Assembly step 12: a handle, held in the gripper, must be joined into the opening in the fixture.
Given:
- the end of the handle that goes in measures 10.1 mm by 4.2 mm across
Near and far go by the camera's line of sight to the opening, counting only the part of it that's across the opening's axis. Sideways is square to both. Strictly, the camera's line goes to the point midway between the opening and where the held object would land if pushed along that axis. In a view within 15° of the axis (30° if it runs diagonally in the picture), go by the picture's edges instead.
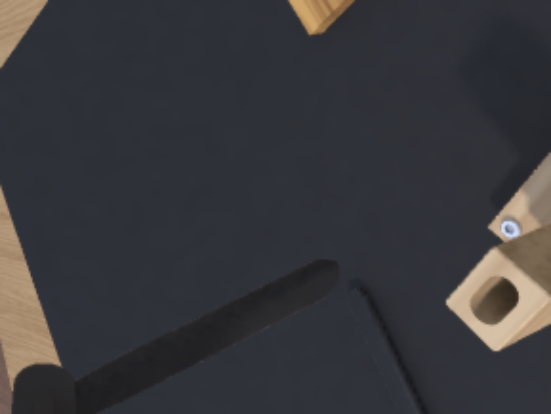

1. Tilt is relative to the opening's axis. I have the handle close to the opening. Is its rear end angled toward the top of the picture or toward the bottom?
Bottom
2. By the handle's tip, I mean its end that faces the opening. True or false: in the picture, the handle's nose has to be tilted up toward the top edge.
False
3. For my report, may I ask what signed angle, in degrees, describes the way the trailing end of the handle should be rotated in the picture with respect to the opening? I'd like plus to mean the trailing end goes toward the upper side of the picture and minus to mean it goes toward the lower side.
+3.9°
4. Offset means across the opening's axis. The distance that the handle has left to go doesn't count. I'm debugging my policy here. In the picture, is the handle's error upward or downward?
Upward
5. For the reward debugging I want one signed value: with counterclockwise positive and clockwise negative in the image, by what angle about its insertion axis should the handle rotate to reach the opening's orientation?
-17.4°
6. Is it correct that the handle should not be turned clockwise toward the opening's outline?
No
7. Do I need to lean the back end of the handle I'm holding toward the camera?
Yes.
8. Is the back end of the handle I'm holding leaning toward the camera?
No.
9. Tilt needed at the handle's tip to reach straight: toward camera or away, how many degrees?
Away, 10.2°
